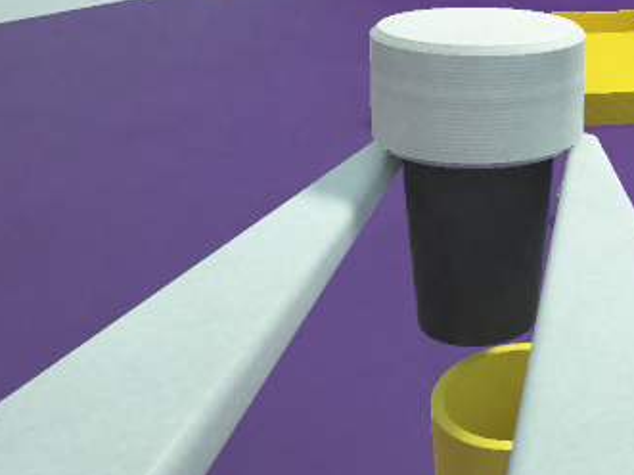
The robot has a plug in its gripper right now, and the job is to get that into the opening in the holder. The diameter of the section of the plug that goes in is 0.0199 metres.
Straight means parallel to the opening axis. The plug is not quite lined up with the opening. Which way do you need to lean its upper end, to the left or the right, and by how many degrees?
To the left, 2.8°

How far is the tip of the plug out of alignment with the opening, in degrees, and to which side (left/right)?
2.8 degrees, left

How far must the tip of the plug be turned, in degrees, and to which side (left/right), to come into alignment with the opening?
2.8 degrees, right

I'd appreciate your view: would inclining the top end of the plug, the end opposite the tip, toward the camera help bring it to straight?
Yes

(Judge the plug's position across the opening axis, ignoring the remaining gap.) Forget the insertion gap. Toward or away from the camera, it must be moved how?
Toward the camera

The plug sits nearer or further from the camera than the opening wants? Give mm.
Further, 8.1 mm.

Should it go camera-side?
Yes.

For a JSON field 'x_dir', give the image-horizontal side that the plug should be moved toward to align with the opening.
right

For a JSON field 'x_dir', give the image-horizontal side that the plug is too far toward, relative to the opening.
left
